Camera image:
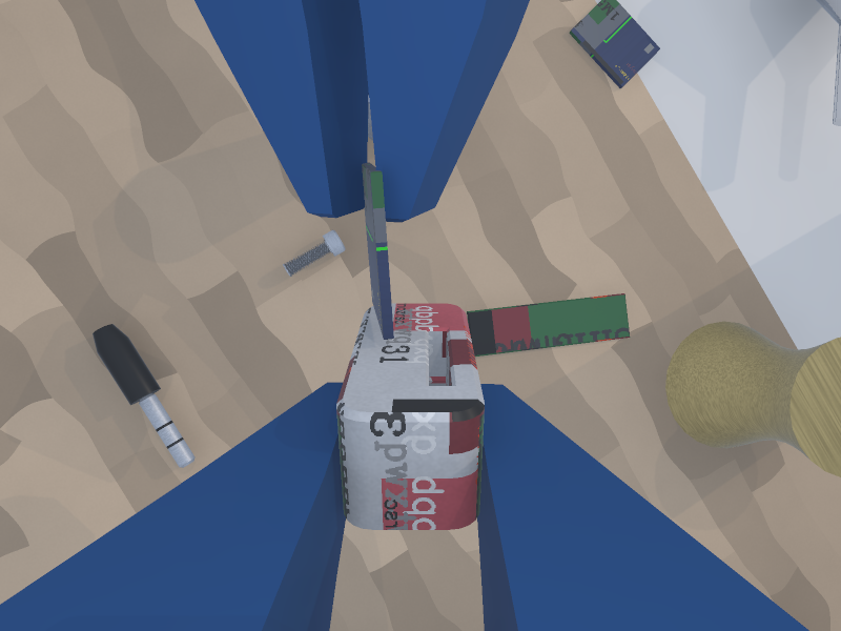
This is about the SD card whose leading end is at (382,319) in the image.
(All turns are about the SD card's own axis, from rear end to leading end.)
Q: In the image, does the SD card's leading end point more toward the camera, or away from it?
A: Away
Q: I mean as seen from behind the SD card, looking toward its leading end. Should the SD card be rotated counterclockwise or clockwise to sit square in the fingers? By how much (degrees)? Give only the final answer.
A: Clockwise, 31.5 deg
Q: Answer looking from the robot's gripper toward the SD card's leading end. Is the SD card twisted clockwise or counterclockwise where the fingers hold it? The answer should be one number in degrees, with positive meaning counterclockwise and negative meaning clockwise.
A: 31.5
